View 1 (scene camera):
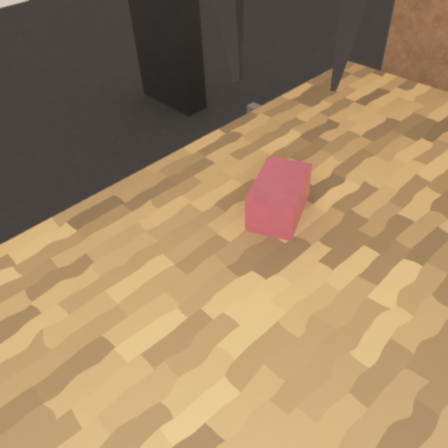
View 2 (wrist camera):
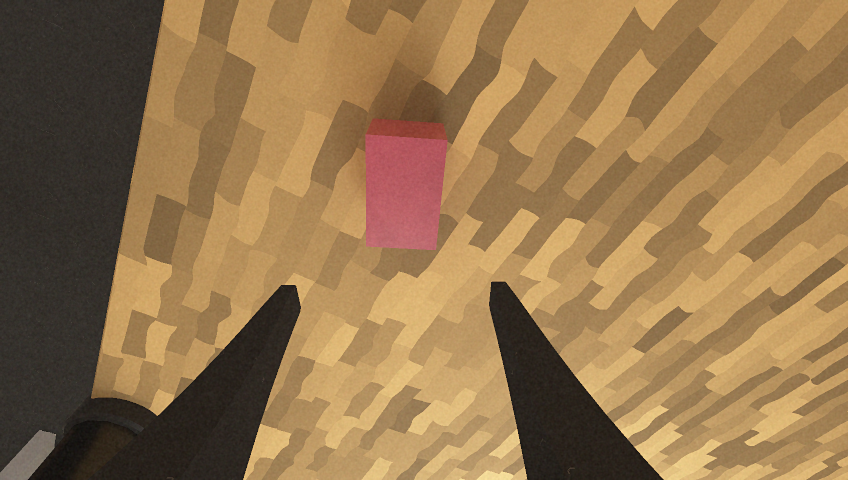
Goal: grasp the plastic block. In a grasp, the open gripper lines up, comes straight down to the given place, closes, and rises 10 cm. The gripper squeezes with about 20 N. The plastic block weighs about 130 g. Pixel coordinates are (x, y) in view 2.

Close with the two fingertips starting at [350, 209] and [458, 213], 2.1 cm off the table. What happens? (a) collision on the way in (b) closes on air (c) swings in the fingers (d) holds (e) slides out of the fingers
d
